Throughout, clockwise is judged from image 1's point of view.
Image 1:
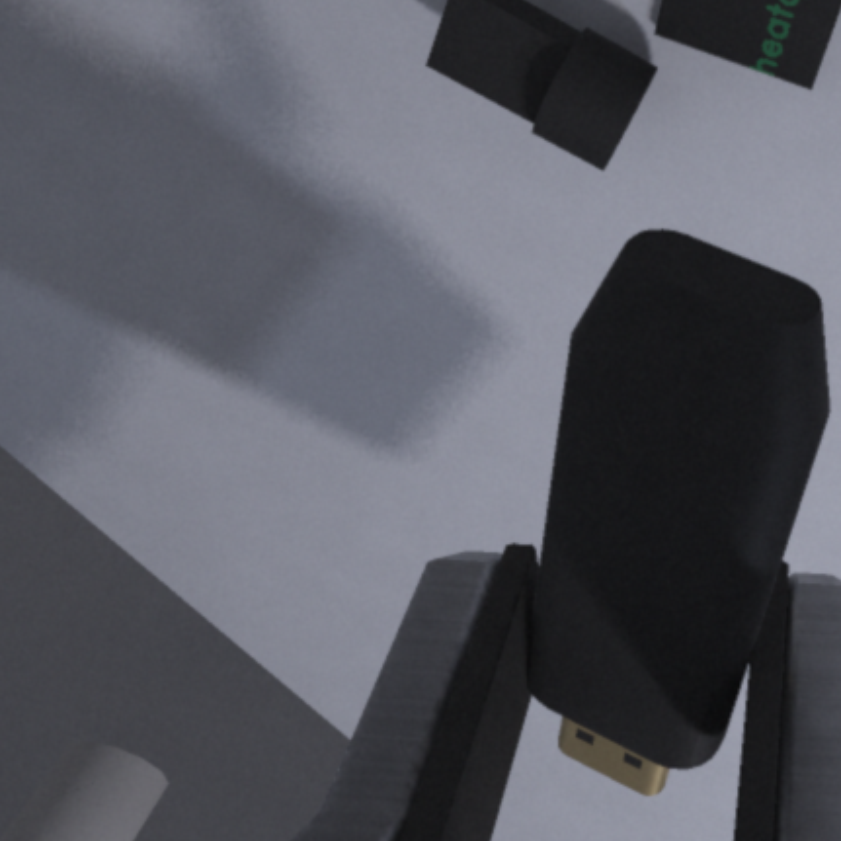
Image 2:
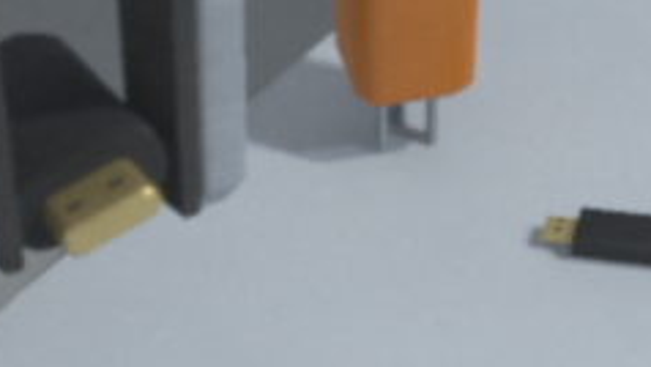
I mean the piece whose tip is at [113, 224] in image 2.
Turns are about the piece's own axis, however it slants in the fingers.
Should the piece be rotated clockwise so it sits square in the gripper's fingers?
no
